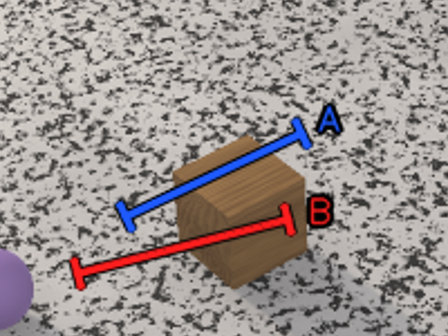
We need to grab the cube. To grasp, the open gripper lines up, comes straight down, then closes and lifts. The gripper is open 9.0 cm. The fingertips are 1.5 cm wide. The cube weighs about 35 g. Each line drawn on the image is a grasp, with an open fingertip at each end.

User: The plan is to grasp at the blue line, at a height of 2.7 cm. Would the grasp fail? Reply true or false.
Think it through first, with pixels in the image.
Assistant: Open fingertips: (125, 216) and (301, 133)
Way in: clear.
The fingers overlap it by 1.2 cm from their tips.
Width at the pads: 3.8 cm
Once gripped, the pads press on it head-on.
Weight: about 35 g
Center of mass: (240, 211), 1.7 cm horizontally from the middle of where it's gripped
The pads can hold that.
Answer: false
